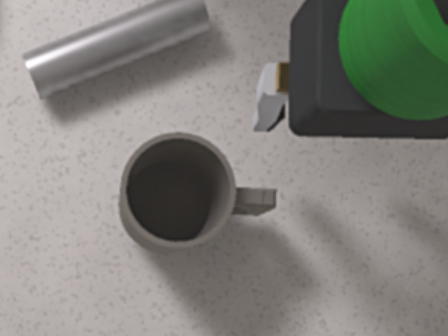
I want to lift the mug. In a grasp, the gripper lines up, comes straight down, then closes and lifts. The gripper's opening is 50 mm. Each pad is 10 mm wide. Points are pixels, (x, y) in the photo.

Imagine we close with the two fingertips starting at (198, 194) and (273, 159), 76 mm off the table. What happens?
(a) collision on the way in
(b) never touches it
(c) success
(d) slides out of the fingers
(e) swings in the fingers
c
